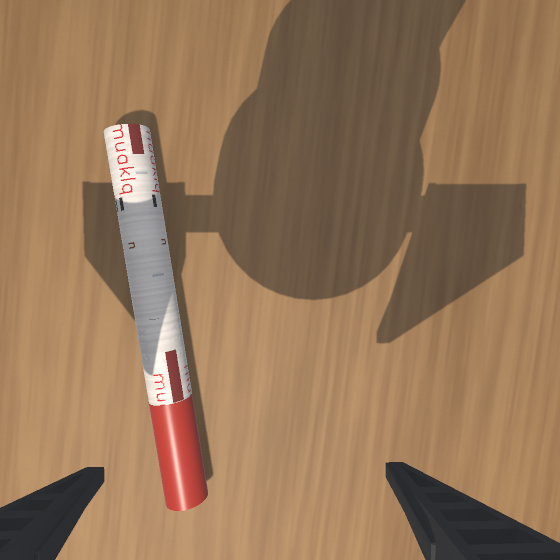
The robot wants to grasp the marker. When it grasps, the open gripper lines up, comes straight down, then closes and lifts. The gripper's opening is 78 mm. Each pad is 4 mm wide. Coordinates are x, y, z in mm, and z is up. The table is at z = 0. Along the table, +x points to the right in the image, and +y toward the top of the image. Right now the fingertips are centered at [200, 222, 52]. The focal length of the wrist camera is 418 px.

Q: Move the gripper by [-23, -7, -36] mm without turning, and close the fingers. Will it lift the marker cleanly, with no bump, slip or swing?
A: No.

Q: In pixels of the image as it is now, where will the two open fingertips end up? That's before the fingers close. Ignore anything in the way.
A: [78, 440] and [293, 437]

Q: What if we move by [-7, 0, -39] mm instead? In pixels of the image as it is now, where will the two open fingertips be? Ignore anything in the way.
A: [127, 418] and [337, 415]

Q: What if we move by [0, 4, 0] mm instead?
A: [104, 460] and [385, 455]

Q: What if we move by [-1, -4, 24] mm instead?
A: [57, 550] and [411, 542]

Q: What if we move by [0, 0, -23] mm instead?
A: [131, 437] and [366, 434]

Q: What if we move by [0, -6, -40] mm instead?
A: [147, 433] and [354, 431]
